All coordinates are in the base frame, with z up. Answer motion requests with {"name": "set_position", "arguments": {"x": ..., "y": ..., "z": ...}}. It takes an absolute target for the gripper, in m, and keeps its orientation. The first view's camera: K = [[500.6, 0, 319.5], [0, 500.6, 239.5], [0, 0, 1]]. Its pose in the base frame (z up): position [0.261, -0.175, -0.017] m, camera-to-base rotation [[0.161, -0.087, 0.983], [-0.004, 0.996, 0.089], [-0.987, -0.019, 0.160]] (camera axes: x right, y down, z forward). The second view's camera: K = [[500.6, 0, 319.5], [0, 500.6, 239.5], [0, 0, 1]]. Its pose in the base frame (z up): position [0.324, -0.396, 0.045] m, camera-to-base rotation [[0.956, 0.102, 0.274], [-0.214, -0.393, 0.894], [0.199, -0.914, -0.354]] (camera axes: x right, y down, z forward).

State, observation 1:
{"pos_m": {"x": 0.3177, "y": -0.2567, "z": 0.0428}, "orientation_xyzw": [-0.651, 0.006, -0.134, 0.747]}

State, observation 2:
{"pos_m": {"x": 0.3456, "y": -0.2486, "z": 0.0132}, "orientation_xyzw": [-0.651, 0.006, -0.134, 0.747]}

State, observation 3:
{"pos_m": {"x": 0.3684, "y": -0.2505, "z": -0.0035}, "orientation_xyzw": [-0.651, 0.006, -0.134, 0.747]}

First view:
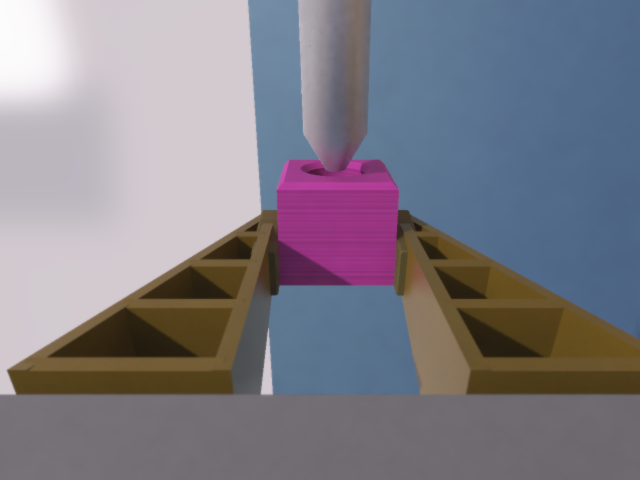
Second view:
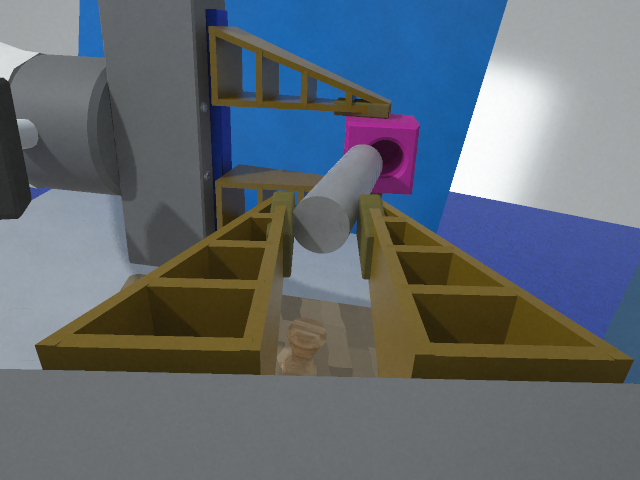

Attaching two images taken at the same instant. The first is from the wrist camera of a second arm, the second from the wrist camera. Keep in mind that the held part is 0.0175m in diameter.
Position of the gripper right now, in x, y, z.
{"x": 0.3684, "y": -0.2505, "z": -0.0035}
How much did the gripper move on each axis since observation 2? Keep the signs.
{"x": 0.0228, "y": -0.0019, "z": -0.0167}
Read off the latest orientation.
[-0.651, 0.006, -0.134, 0.747]
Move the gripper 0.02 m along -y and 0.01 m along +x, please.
{"name": "set_position", "arguments": {"x": 0.3784, "y": -0.2705, "z": -0.0035}}
